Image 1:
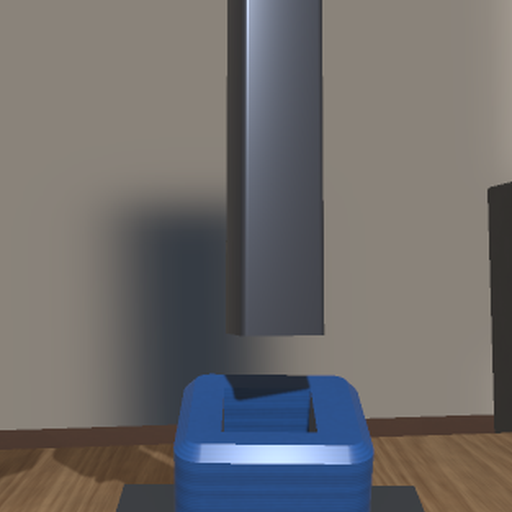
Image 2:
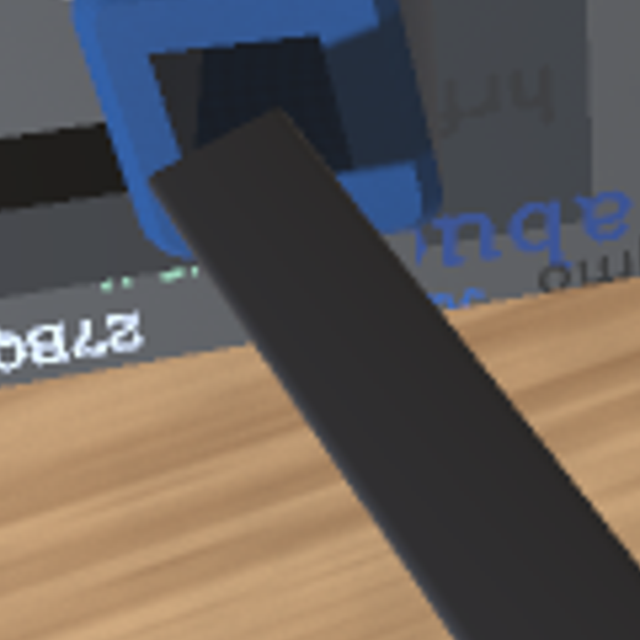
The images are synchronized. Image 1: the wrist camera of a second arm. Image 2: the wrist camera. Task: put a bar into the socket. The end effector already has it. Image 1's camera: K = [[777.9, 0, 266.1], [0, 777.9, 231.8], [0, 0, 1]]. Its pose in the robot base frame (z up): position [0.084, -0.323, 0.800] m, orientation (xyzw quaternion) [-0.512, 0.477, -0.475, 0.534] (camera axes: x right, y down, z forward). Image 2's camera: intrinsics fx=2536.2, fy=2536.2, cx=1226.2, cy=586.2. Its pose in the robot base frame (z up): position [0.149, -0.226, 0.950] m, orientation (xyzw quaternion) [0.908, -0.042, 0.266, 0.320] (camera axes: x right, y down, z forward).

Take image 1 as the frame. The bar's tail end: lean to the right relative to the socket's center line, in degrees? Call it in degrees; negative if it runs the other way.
-1.4
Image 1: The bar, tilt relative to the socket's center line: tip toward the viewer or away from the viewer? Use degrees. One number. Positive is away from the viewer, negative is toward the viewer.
-20.3
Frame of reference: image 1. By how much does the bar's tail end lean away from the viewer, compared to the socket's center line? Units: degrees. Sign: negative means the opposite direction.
20.3
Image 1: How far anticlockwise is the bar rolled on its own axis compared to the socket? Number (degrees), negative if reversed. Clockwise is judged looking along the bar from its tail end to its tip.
12.8
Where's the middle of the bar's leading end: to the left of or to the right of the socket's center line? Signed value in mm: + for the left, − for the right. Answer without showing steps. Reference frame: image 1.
-0.4
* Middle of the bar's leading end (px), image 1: [273, 334]
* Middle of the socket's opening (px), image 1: [268, 408]
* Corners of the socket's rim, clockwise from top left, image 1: [224, 387], [310, 388], [317, 432], [221, 431]
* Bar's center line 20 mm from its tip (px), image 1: [273, 169]
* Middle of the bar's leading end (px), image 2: [248, 198]
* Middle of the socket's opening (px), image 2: [254, 114]
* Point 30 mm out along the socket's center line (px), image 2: [242, 370]
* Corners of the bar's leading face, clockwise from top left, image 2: [143, 178], [281, 104], [346, 217], [215, 289]
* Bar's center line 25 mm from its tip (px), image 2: [384, 385]
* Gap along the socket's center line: 10.1 mm
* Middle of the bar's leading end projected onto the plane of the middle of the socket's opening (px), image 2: [251, 119]
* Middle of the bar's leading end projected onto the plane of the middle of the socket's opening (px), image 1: [271, 409]
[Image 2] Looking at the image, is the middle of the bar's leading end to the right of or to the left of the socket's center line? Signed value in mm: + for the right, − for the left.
-0.1
